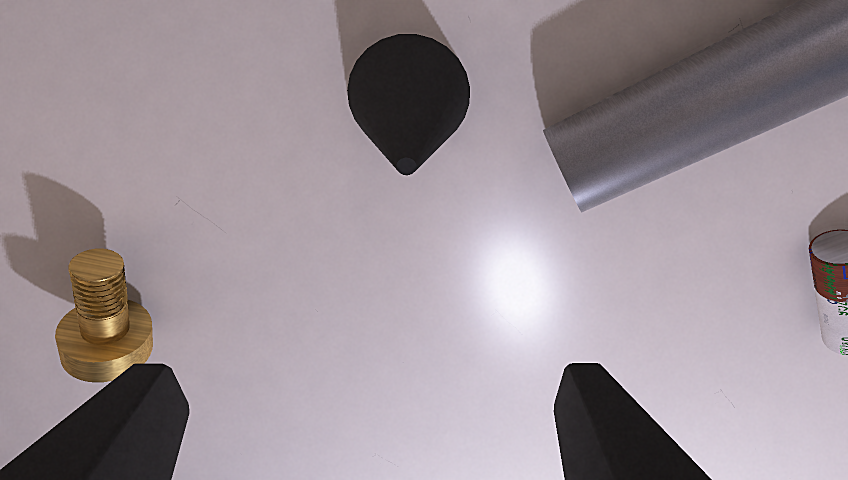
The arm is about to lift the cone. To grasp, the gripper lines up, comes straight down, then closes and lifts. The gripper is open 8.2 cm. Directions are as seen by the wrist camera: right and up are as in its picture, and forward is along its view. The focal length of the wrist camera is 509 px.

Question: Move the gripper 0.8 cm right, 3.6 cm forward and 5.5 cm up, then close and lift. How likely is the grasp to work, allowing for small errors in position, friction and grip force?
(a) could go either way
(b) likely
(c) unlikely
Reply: a

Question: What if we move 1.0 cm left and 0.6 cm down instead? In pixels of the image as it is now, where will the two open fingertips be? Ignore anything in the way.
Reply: (135, 416) and (514, 415)
